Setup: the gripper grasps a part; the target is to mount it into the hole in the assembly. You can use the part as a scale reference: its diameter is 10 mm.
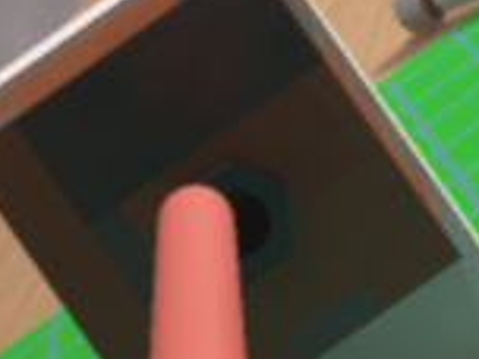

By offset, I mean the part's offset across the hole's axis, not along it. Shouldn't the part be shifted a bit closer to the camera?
No
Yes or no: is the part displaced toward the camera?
Yes
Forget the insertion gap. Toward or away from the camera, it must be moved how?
Away from the camera
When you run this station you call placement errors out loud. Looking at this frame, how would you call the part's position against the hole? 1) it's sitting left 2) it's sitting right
1
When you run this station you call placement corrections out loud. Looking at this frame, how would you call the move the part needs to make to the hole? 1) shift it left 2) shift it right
2
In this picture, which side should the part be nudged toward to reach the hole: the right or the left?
It should be nudged toward the right.
